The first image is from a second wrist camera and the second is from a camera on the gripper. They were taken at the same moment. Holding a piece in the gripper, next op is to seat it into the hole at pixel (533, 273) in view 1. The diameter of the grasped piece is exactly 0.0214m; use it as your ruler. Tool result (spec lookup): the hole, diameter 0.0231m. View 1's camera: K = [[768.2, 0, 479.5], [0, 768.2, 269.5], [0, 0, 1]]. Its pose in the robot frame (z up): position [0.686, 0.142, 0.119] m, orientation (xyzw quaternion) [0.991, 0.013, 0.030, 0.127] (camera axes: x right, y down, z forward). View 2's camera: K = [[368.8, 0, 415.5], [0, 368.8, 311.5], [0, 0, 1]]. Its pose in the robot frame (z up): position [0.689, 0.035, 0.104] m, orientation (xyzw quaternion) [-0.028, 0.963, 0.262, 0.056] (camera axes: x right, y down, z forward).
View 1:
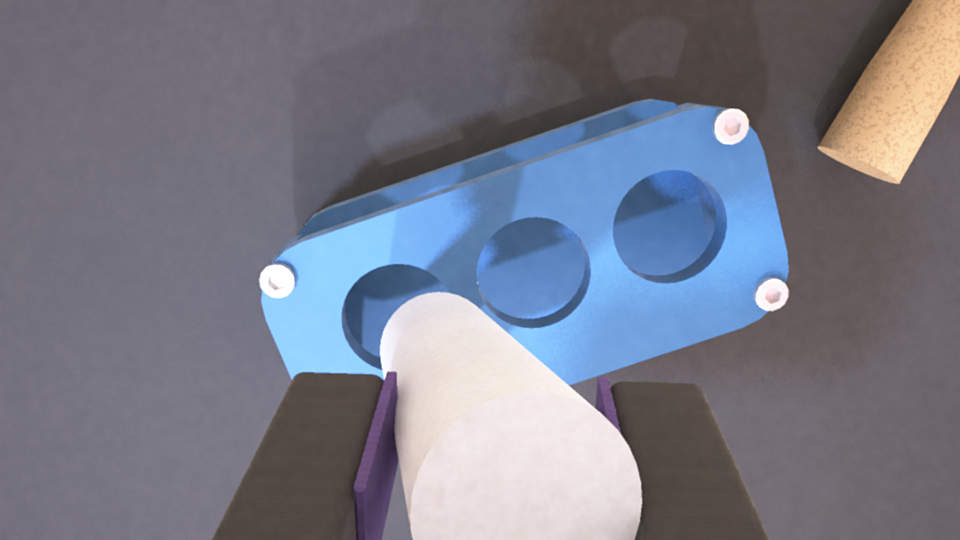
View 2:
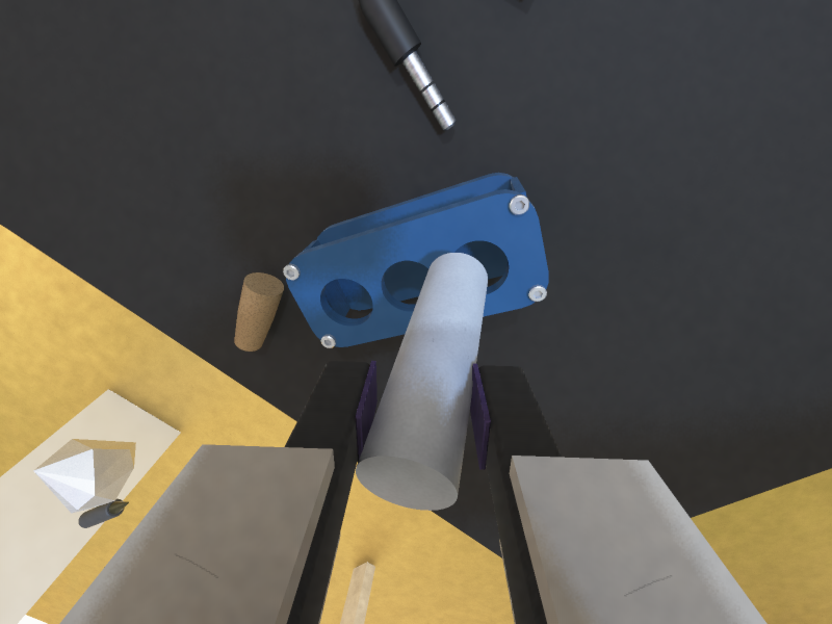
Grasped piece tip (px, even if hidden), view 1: (437, 348)
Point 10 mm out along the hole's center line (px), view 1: (540, 287)
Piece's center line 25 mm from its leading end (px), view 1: (454, 378)
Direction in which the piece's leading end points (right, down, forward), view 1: [-0.16, -0.09, 0.98]
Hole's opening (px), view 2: (409, 287)
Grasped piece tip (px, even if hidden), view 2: (457, 277)
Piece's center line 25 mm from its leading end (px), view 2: (446, 322)
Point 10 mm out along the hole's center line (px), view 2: (405, 298)
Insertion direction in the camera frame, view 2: [0.12, -0.50, 0.86]
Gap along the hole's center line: 12.0 mm
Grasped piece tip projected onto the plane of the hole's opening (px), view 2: (458, 264)
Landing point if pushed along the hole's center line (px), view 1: (437, 327)
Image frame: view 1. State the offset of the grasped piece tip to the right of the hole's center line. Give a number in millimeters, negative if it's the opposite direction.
-21.3
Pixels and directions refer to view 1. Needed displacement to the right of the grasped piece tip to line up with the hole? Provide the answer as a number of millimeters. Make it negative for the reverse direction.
21.3
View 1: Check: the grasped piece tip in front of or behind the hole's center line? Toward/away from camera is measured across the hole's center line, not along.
Behind
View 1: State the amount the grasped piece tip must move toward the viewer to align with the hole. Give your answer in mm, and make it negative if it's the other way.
6.7
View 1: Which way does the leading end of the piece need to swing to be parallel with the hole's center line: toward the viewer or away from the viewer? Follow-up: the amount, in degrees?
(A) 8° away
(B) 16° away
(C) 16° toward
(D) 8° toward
D
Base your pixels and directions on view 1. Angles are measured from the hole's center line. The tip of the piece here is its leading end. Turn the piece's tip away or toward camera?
toward
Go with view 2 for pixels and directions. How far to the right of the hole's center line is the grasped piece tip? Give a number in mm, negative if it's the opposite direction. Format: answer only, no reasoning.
17.5
